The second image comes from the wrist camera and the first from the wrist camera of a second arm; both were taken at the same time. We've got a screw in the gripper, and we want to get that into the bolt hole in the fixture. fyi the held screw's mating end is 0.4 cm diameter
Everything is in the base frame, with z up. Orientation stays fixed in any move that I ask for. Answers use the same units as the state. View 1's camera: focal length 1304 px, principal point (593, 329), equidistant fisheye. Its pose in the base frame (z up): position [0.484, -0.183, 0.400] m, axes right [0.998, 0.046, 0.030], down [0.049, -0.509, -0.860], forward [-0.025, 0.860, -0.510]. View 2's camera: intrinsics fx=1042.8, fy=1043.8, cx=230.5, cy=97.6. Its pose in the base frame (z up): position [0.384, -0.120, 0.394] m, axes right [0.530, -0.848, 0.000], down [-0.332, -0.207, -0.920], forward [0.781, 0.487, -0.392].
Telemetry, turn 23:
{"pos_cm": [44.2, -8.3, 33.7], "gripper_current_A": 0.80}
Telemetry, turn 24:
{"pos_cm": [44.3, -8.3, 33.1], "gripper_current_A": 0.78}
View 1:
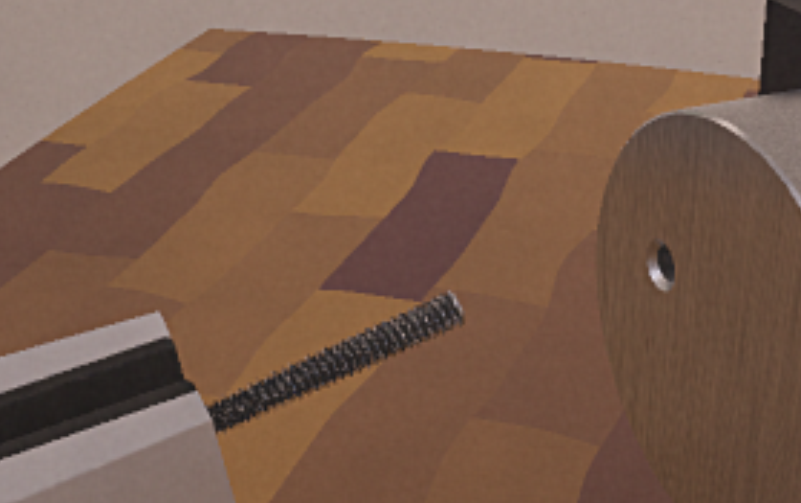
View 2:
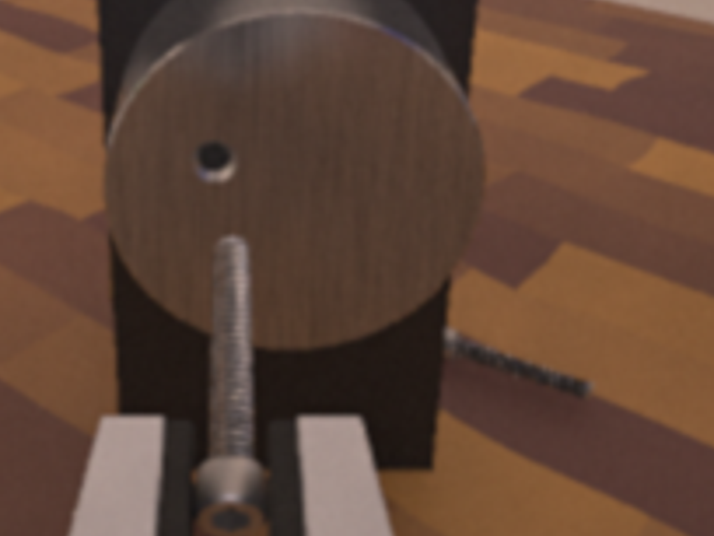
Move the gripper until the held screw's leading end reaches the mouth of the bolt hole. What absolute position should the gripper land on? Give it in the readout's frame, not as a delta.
[46.4, -6.7, 32.9]

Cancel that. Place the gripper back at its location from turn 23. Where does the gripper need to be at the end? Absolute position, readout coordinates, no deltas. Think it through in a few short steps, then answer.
Now at [44.3, -8.3, 33.1]
Move by [-0.1, 0.0, 0.6]
x: 44.3 - 0.1 = 44.2
y: -8.3 + 0.0 = -8.3
z: 33.1 + 0.6 = 33.7
Final answer: [44.2, -8.3, 33.7]
